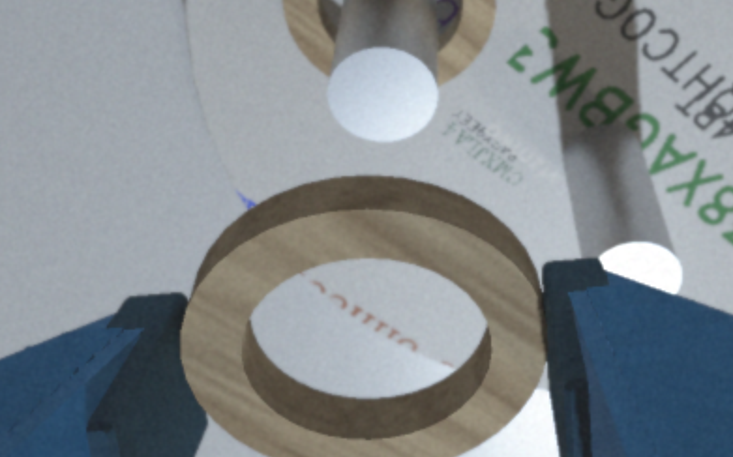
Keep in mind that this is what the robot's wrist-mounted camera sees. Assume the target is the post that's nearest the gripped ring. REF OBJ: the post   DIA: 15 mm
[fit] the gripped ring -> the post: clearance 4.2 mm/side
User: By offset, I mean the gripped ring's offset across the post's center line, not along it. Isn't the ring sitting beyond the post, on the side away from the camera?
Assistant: No
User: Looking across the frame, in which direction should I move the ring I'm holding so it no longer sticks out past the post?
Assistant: To the left.
